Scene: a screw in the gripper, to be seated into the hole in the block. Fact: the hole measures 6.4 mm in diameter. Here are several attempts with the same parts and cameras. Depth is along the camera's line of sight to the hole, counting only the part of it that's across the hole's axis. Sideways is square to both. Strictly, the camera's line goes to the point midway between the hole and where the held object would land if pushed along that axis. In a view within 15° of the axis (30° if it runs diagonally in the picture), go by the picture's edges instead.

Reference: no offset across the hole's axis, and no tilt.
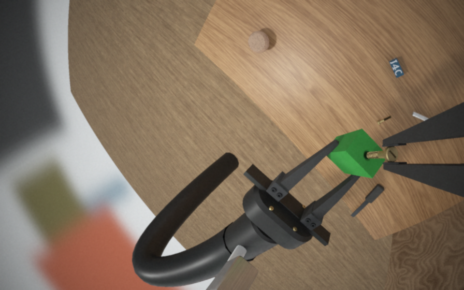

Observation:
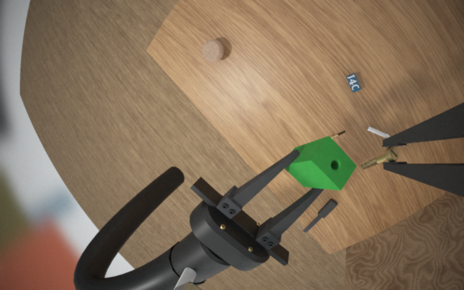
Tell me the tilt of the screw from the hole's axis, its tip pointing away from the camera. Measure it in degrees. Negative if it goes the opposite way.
0
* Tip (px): (363,166)
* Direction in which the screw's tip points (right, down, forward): [-0.09, 0.31, 0.95]
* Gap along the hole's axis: 0.6 mm

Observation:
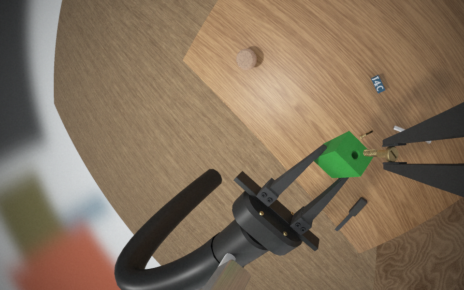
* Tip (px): (365,152)
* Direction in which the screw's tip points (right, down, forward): [0.03, 0.00, 1.00]
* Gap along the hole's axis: 16.6 mm

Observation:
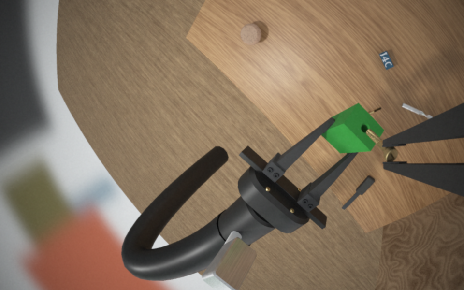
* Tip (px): (368,131)
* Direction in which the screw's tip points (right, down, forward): [0.05, -0.49, 0.87]
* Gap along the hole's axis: 9.2 mm

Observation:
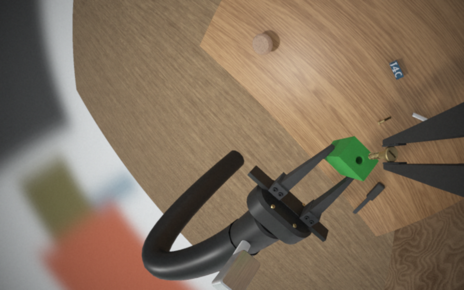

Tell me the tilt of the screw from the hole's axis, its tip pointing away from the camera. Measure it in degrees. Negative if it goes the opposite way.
2
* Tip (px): (371,156)
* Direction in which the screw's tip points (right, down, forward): [0.20, 0.09, 0.98]
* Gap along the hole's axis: 18.4 mm

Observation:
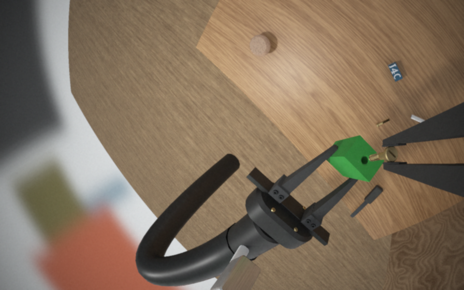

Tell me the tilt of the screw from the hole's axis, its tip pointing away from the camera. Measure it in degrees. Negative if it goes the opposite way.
4
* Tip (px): (371,158)
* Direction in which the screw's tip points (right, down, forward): [0.22, 0.13, 0.97]
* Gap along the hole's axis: 11.8 mm

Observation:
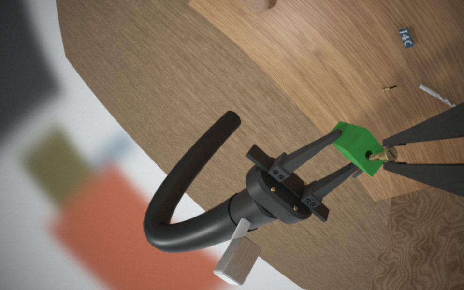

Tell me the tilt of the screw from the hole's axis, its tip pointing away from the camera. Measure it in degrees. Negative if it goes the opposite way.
12
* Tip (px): (372,157)
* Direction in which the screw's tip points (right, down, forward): [0.24, 0.13, 0.96]
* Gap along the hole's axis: 1.4 mm
